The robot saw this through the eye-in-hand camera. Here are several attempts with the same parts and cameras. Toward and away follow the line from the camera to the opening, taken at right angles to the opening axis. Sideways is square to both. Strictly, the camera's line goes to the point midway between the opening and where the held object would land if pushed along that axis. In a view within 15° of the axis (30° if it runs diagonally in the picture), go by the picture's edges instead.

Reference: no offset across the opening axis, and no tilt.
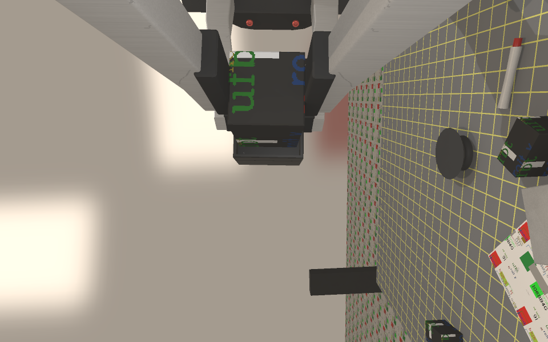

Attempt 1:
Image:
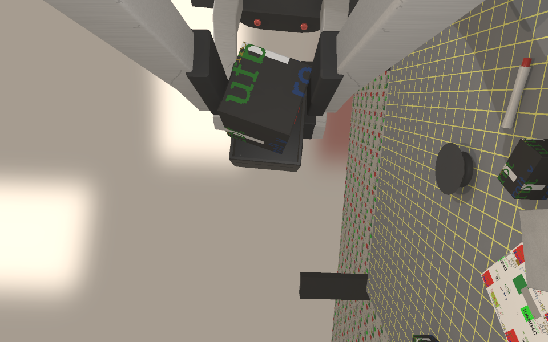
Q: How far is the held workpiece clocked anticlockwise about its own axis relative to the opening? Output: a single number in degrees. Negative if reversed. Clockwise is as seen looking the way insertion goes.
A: -14
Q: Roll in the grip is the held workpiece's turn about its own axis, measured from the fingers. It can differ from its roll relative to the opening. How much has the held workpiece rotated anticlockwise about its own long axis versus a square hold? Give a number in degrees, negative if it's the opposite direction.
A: -18
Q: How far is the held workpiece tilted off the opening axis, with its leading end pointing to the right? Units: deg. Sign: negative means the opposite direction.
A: -2
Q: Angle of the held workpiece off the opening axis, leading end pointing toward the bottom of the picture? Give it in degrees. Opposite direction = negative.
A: 0
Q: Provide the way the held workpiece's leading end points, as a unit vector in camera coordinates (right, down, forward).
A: [-0.05, 0.11, 0.99]

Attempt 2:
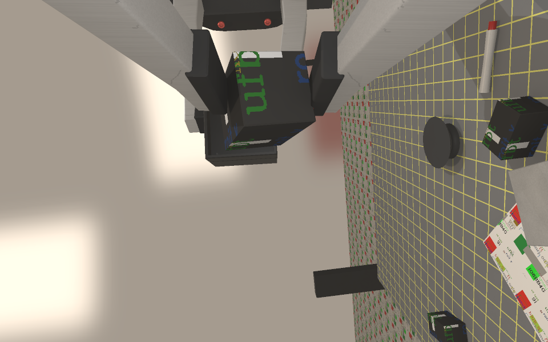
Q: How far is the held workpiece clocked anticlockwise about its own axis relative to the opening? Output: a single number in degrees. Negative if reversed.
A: 5
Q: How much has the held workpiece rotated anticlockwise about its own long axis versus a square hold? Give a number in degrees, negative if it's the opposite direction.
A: 10
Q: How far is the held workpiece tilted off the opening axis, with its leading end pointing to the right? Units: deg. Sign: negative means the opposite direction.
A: -16
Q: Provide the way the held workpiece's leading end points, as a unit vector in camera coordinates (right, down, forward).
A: [-0.29, 0.13, 0.95]

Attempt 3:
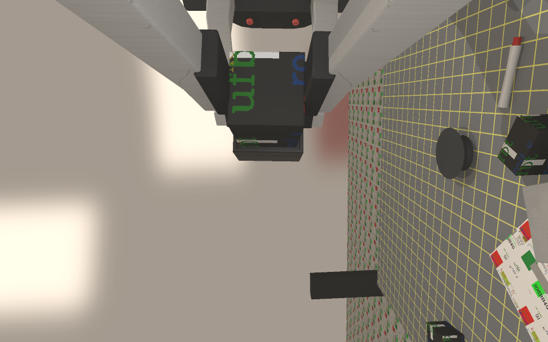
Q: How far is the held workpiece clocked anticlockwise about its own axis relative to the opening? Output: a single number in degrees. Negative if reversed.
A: 0
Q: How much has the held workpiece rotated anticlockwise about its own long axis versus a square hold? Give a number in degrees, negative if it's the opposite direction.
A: 0
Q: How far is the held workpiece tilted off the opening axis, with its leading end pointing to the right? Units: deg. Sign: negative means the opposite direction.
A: 0
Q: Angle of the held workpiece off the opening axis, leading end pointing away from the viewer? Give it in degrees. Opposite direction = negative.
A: 1
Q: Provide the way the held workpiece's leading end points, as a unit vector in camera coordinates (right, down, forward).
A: [0.00, 0.11, 0.99]

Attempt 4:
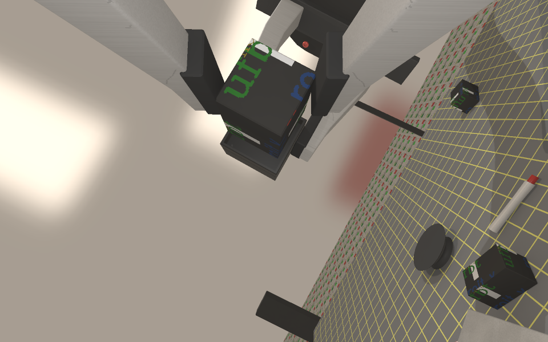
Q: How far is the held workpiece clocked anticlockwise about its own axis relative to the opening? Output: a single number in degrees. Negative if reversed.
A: 0
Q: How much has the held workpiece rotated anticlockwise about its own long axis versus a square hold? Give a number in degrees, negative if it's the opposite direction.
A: -28
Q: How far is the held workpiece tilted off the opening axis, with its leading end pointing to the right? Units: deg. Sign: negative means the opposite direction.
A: 0
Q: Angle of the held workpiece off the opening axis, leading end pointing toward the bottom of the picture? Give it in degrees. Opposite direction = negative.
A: 0
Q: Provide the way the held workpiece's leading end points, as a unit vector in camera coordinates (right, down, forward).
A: [-0.02, 0.14, 0.99]

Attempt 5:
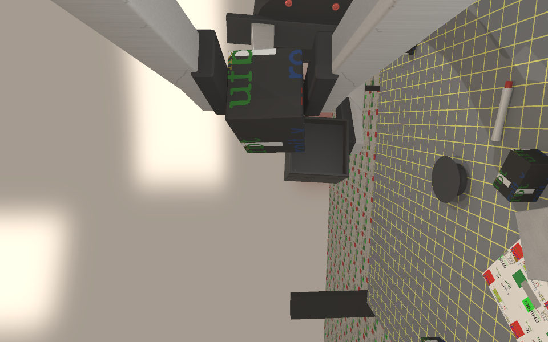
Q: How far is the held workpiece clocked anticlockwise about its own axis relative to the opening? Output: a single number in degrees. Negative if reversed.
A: 2
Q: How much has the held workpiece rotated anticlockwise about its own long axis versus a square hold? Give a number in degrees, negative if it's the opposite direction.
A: 0
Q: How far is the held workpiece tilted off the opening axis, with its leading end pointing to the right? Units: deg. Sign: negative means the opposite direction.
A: 10
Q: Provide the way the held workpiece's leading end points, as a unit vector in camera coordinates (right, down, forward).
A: [0.11, 0.23, 0.97]

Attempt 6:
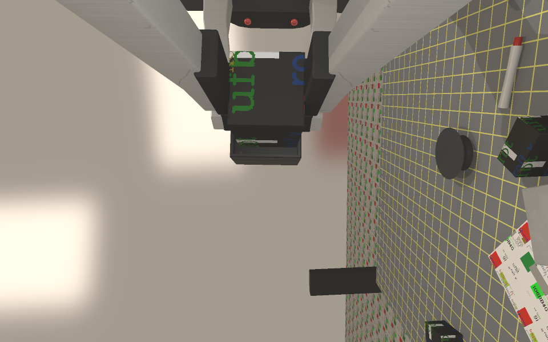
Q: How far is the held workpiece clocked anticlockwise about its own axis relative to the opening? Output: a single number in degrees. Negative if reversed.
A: 0
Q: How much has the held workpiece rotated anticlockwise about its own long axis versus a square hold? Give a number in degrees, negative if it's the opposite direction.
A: 0
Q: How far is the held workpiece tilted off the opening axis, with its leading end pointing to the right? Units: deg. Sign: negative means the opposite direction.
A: 0
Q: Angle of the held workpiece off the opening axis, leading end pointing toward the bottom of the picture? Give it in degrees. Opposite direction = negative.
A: 0
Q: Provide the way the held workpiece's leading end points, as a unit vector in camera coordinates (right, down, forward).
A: [0.00, 0.11, 0.99]

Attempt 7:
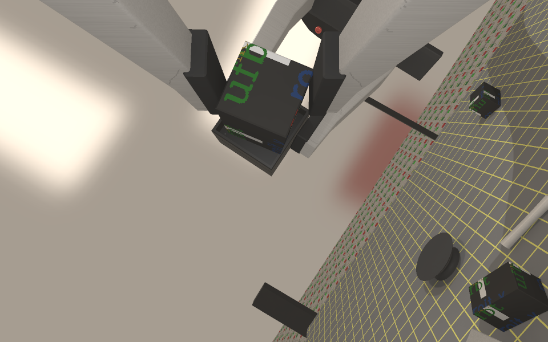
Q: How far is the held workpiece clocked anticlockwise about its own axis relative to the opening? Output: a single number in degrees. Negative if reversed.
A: 11
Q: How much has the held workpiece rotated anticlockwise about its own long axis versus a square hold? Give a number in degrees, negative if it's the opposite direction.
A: -22
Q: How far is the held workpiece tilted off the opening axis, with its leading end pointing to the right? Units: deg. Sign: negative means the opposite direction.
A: -1
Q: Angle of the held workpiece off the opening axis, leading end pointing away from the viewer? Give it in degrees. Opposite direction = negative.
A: 2
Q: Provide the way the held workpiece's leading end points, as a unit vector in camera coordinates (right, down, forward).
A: [-0.03, 0.09, 1.00]
